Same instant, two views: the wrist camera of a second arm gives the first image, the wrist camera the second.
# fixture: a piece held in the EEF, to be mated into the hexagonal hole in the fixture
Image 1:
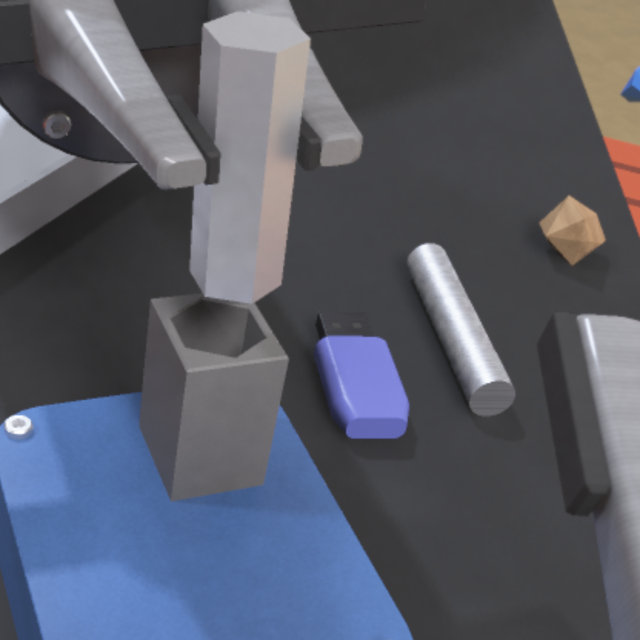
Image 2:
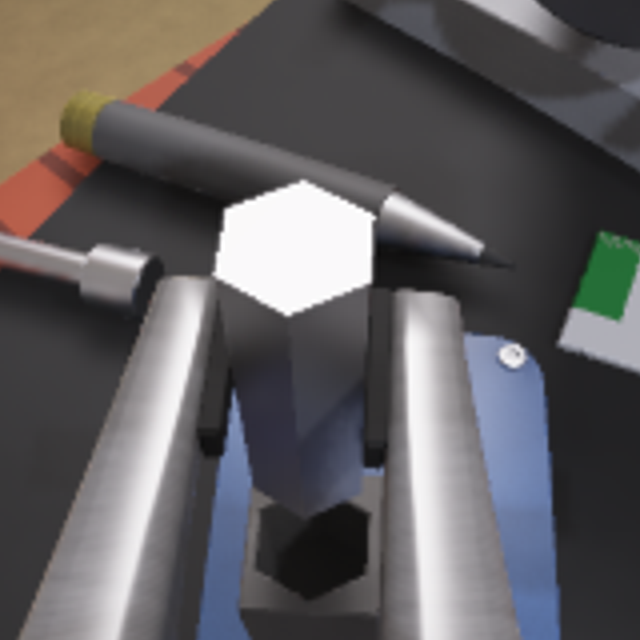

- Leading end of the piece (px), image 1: (235, 277)
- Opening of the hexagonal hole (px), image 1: (218, 326)
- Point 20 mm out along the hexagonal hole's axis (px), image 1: (233, 220)
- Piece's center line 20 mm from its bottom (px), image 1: (245, 159)
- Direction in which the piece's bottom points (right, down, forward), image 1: [-0.07, 0.78, 0.63]
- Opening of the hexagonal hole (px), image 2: (312, 541)
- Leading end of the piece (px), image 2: (309, 463)
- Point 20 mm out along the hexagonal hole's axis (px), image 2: (298, 464)
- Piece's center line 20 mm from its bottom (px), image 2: (302, 368)
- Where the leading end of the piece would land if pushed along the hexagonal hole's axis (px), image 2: (317, 510)
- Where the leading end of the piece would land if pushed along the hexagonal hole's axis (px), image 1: (225, 342)
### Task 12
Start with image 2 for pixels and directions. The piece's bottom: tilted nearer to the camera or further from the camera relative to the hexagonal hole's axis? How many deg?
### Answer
Further, 2°
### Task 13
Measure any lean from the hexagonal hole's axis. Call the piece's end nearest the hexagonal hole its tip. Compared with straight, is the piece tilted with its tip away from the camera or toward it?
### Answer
It's tilted with its tip away from the camera.
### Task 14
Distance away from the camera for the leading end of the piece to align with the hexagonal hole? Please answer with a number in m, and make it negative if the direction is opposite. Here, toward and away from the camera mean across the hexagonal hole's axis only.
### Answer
-0.0040
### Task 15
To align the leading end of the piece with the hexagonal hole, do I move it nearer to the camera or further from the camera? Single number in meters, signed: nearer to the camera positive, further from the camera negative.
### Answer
0.0040
